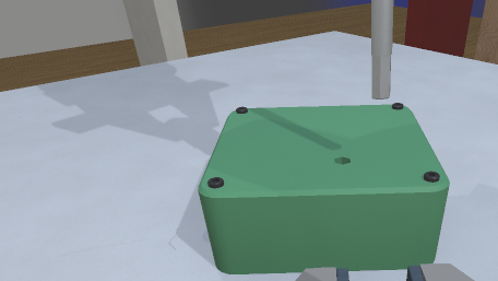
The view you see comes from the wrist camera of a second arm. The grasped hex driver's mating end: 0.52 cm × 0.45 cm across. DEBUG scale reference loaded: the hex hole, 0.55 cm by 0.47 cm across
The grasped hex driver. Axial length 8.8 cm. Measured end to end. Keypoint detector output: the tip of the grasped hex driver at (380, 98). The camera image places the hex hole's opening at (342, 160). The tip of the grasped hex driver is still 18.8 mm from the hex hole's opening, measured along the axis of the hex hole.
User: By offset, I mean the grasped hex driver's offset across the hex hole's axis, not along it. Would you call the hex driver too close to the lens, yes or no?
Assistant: Yes
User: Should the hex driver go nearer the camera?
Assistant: No
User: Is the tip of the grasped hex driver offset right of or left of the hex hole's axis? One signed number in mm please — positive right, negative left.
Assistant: +10
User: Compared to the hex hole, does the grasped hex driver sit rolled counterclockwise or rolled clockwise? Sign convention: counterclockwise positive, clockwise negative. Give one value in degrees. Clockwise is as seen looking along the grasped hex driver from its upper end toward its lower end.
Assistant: -12.9
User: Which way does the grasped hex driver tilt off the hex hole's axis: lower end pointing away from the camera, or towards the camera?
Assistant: Towards
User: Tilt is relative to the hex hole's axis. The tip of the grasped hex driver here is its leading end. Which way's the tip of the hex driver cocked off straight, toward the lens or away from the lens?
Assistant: Toward
